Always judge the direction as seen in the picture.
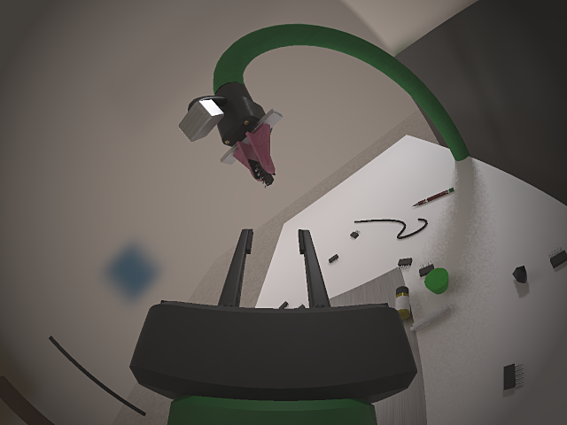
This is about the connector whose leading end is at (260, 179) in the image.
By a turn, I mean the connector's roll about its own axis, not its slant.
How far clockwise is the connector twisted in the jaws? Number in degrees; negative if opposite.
15.5
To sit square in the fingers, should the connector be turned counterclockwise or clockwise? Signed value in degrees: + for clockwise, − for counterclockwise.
-15.5
